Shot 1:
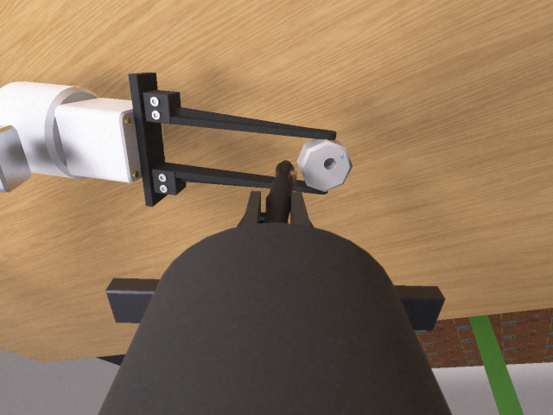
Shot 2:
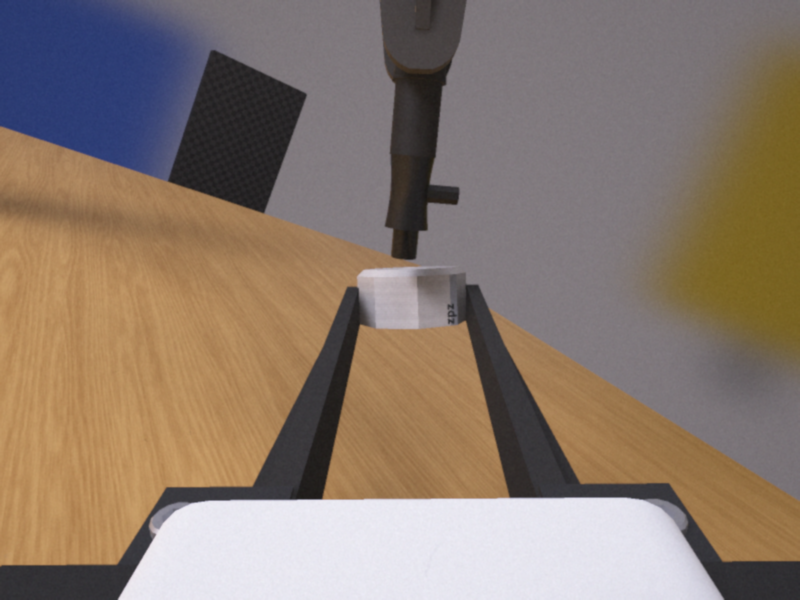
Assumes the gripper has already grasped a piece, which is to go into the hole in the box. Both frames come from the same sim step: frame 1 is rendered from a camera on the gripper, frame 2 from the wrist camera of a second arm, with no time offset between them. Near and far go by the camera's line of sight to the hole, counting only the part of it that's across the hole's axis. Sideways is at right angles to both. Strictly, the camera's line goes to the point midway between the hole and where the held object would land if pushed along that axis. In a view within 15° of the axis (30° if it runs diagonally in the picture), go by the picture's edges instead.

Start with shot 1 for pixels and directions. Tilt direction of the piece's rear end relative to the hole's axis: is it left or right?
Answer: left

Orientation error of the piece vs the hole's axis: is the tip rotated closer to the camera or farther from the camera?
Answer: closer

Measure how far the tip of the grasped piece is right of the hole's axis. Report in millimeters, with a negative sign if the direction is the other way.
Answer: -23

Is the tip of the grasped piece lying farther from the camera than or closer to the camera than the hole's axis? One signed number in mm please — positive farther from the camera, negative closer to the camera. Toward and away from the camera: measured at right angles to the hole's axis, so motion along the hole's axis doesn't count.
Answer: -13
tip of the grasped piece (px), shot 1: [286, 165]
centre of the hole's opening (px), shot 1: [330, 164]
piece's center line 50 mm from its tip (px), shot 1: [277, 211]
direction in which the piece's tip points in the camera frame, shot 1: [0.11, -0.53, 0.84]
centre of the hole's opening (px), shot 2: [403, 268]
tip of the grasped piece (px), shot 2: [403, 257]
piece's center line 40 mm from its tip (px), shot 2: [418, 90]
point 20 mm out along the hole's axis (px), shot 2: [400, 200]
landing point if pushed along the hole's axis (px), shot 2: [404, 270]
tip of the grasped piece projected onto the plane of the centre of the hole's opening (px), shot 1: [285, 163]

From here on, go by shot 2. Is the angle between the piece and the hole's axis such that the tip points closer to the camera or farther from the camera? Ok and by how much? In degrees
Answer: farther, 8.7 degrees

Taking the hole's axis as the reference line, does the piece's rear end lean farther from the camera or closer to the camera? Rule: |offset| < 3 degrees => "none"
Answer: closer
